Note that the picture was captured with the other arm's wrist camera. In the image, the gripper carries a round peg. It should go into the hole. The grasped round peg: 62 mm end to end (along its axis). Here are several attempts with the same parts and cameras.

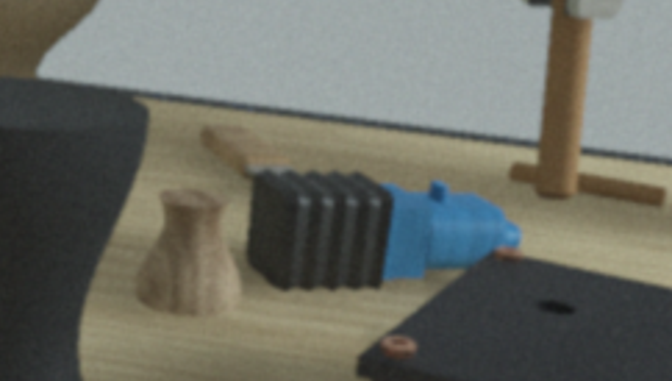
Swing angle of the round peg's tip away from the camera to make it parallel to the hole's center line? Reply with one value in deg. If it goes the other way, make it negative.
9.8
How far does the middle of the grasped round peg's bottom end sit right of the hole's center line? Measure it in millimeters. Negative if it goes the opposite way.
-4.4
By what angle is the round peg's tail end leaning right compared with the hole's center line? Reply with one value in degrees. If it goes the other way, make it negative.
-6.1

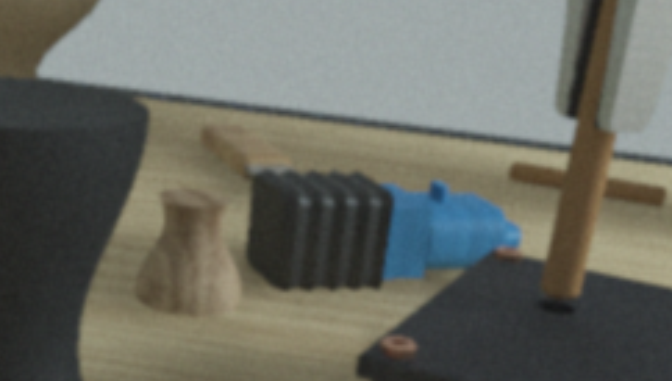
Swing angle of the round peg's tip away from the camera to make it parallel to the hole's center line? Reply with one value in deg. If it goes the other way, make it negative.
1.5
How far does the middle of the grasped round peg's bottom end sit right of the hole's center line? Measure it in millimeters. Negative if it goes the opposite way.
0.3
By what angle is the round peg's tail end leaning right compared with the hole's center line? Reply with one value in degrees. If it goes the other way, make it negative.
0.9
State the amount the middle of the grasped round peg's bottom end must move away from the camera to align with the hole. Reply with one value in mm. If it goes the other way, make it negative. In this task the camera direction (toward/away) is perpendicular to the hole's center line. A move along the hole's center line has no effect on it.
0.2

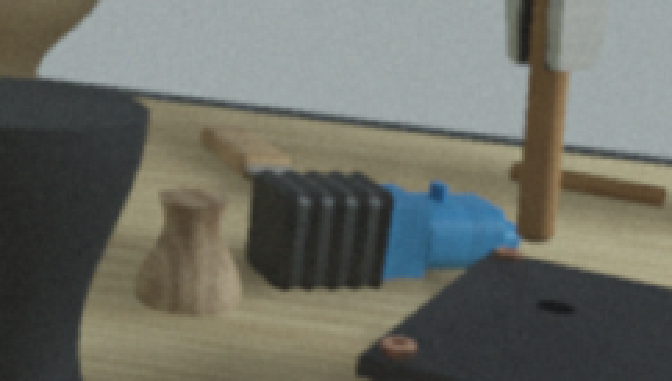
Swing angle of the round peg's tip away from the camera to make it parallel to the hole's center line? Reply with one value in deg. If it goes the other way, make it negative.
0.3
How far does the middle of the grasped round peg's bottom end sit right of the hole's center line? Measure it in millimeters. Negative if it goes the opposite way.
-6.7
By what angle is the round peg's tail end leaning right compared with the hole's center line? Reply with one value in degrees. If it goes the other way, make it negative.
-6.2
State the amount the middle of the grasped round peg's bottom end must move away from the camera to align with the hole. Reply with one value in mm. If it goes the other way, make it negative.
-8.1

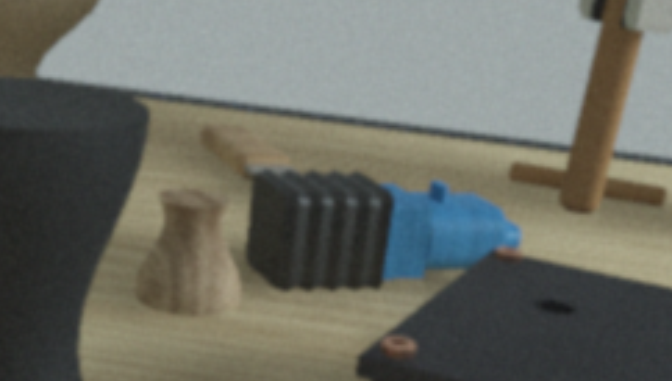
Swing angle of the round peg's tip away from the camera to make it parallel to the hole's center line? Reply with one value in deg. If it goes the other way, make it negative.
2.5
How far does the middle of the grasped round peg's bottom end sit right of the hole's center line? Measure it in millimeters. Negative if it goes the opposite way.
0.3
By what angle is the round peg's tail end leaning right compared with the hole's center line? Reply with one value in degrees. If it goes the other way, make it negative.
2.2
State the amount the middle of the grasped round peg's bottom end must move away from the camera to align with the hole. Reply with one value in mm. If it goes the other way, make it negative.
1.3

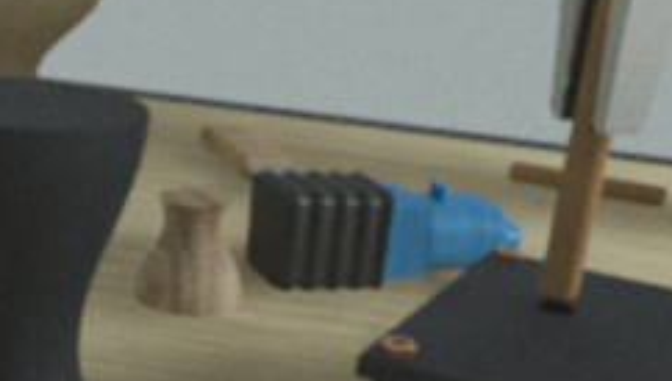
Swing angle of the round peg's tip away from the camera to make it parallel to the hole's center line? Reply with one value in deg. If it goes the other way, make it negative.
0.0
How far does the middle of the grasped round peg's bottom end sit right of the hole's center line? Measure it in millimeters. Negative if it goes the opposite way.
0.0
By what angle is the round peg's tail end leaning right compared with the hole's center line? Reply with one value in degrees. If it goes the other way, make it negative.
0.0
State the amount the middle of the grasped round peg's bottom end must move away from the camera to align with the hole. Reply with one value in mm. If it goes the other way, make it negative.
0.0

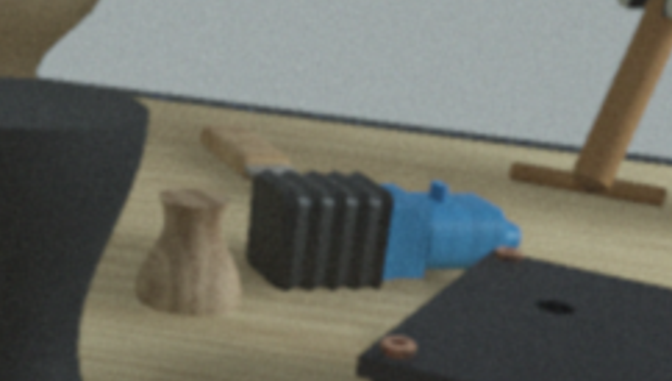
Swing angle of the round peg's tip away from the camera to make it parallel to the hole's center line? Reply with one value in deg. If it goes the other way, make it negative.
20.3
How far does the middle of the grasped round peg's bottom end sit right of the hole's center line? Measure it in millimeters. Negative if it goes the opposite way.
1.3
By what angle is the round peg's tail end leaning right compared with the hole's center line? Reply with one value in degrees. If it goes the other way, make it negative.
12.5
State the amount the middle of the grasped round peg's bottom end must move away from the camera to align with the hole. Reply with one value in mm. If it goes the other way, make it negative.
4.9

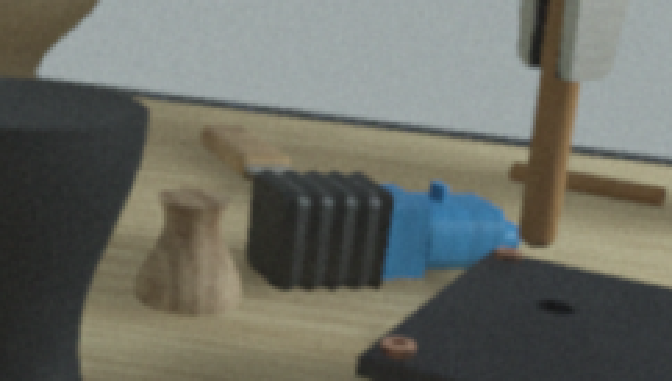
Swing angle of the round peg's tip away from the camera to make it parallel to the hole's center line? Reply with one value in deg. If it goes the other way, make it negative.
-5.3
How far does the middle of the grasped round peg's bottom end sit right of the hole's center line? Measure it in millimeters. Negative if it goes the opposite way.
-6.3
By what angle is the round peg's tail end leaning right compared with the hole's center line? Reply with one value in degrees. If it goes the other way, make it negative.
-2.8
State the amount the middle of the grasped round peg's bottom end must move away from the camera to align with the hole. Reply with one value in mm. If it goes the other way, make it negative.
-6.6

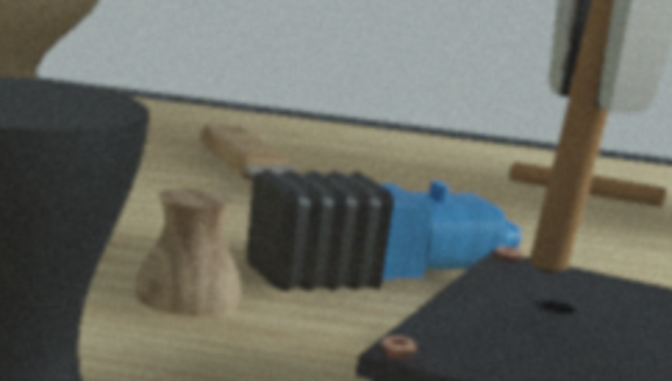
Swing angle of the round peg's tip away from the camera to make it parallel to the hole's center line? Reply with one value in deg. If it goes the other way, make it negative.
-8.2
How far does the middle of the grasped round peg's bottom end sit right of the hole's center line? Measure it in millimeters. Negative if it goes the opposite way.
-3.1
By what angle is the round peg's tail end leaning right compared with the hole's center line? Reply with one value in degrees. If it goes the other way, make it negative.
2.5
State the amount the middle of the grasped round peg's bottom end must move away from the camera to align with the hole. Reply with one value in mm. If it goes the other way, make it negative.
-2.6
